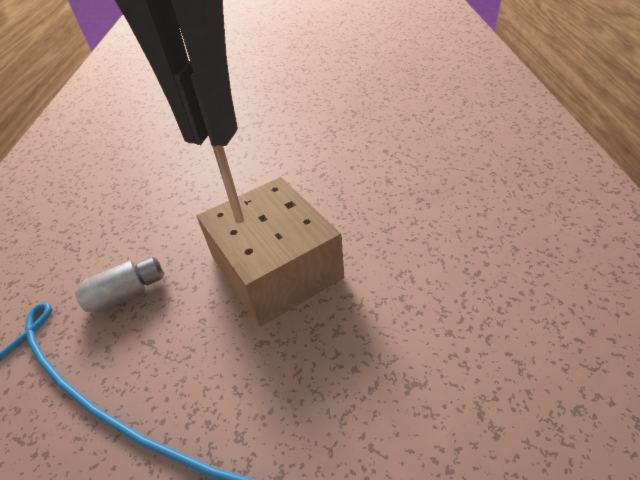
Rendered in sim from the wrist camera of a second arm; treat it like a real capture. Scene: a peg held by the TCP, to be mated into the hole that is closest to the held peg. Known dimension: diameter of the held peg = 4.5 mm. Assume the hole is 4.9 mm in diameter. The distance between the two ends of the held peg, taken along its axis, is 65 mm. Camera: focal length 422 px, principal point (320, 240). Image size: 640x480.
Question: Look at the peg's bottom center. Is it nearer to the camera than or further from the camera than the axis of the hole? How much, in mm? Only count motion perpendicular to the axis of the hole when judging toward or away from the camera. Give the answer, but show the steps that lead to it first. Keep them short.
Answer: Bottom at (239, 220), hole at (248, 251)
Gap along the axis ≈ 23.4 mm
Pushed straight in, it lands at (249, 252)
Its miss has a component of 0.7 px nearer to the camera
Scale that way ≈ 1.32 px/mm
Offset = 0.7 / 1.32 = 0.5 mm
=> 0.5 mm nearer

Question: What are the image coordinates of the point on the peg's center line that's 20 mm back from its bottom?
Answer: (230, 188)

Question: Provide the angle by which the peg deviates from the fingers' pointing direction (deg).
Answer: 1

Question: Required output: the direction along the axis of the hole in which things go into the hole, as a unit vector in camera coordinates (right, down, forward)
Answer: [0.08, 0.70, 0.71]

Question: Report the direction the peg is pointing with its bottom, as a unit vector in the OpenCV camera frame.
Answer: [0.08, 0.70, 0.71]

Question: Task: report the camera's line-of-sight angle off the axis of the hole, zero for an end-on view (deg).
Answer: 45

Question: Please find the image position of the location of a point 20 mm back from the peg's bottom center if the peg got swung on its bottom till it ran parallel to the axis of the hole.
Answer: (230, 188)
